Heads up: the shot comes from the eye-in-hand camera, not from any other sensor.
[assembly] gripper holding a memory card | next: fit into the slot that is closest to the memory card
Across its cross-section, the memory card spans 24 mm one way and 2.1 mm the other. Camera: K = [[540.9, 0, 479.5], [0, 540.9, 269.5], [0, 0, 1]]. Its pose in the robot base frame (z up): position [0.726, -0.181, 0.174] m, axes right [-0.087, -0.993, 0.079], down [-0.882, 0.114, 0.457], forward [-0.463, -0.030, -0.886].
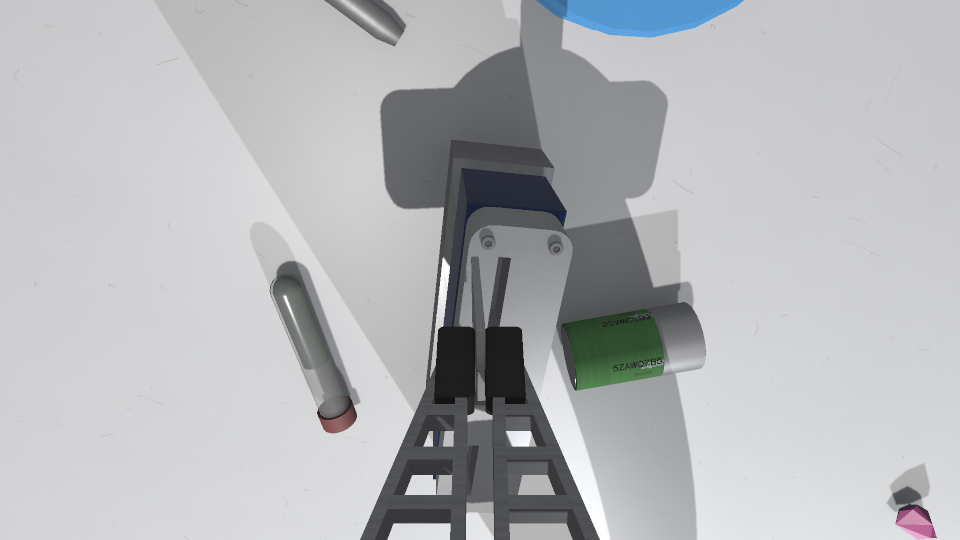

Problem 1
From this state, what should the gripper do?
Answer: Swing the memory card's rear end 3 degrees right and 6 degrees to the near side, pivoting on its leading end. Turn it 8 degrees clockwise, as seen from its rear end. Shift the memory card 0.68 cm right and 0.68 cm to the far side. Then push it straight in.

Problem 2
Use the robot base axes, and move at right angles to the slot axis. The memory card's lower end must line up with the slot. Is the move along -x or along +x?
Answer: -x

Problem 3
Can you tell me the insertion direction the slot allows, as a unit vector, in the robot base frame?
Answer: [0.00, 0.00, -1.00]

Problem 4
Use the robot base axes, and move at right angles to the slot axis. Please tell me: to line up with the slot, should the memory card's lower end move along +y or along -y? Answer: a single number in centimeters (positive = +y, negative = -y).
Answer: -0.73

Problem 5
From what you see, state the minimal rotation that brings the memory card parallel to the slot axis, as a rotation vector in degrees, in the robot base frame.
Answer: [2, 7, 0]
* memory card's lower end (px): [475, 290]
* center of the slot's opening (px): [498, 294]
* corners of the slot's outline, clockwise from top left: [498, 256], [511, 257], [498, 329], [487, 328]
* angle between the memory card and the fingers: 15 degrees
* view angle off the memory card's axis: 36 degrees
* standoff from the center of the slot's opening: 0.69 cm
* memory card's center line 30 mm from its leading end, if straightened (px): [484, 350]
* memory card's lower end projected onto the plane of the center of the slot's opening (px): [473, 279]
